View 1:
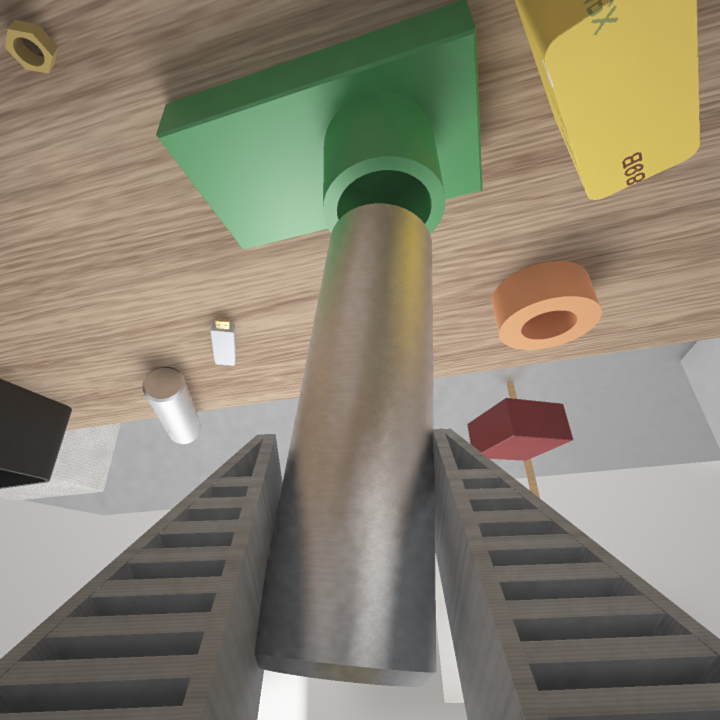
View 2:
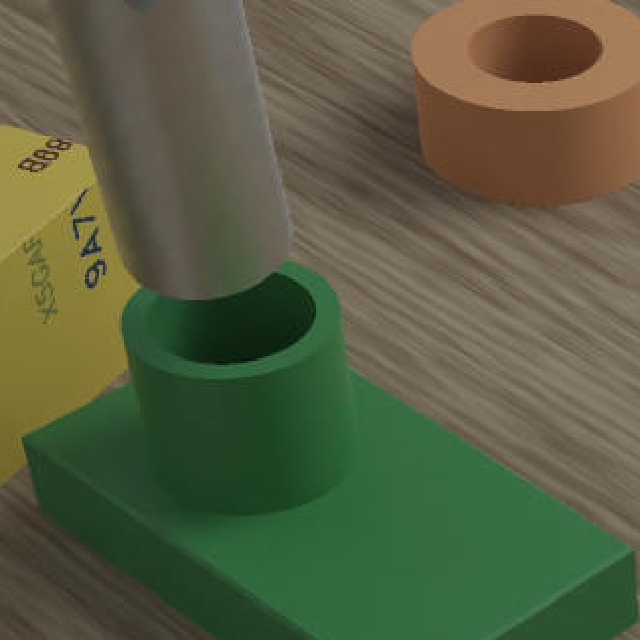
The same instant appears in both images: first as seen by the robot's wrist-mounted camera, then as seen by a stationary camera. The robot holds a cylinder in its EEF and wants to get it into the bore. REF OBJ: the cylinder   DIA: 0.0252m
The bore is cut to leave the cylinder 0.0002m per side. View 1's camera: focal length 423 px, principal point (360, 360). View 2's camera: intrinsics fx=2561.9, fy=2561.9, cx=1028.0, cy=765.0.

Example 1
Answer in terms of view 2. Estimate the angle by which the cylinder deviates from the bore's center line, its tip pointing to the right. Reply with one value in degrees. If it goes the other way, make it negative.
3

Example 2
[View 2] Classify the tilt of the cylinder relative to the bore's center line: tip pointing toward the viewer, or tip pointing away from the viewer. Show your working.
If it were straight, the cylinder would be seen about 57° from end-on
It's seen about 49° from end-on
Its rear end leans 57 - 49 = 8° toward the viewer, so its tip points away from the viewer
=> Away

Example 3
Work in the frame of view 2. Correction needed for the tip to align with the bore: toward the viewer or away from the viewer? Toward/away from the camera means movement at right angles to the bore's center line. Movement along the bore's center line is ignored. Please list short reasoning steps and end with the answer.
View 2: tip at (208, 248), bore at (231, 315)
View 1: tip at (380, 243), bore at (384, 211)
Let g be the gap along the axis, d the offset away from view 2's camera, and s the offset to the right in view 2
s ≈ -1.6 mm
In view 2 it looks 10.0 mm out along the axis: 0.83 g + 0.56 d = 10.0
In view 1 it looks -1.5 mm across the axis (right is positive): 0.92 d - 0.39 s = -1.5
Solving: g = 13.6 mm, d = -2.3 mm
=> Away
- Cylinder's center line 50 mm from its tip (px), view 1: (364, 426)
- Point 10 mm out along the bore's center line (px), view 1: (386, 238)
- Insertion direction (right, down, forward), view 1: [-0.03, -0.88, 0.48]
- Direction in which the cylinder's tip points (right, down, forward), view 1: [0.09, -0.82, 0.56]
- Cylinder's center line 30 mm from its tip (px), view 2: (166, 87)
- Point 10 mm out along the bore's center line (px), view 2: (221, 260)
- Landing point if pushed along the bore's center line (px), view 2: (222, 324)
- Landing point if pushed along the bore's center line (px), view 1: (377, 205)
